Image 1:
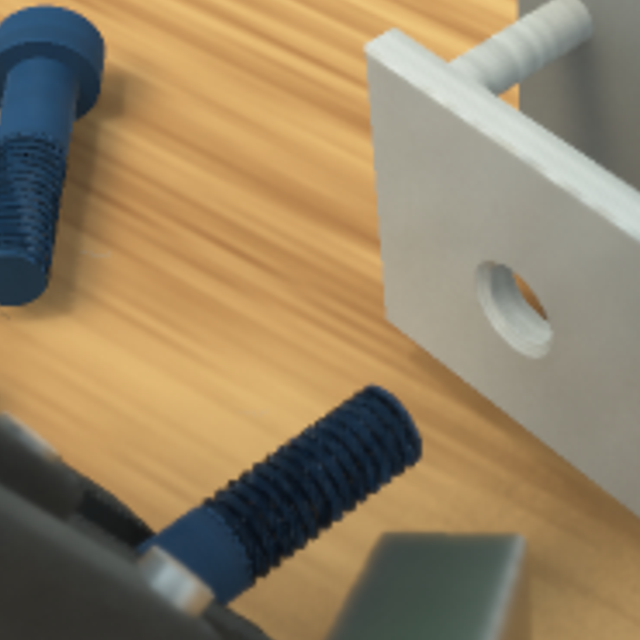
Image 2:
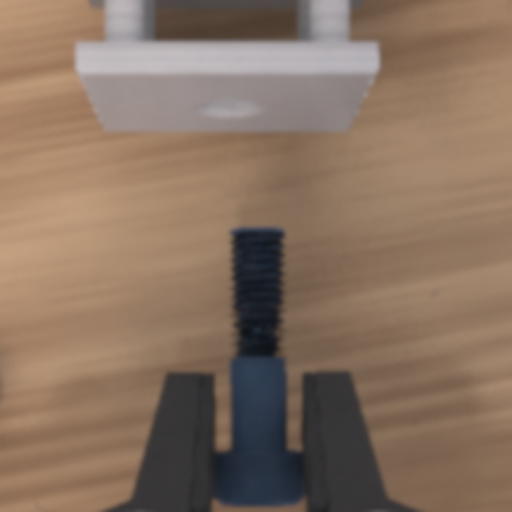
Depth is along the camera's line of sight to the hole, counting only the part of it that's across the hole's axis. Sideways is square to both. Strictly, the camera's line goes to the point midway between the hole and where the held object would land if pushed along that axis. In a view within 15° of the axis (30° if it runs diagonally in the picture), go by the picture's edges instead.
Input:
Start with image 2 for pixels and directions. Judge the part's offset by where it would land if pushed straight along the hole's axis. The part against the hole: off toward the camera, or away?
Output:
toward the camera

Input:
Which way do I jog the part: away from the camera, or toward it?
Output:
away

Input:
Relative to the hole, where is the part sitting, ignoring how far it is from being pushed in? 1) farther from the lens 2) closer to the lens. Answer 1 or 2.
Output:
2

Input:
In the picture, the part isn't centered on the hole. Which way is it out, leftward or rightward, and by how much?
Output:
Rightward, 4 mm

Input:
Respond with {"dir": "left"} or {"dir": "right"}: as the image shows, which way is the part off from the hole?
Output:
{"dir": "right"}
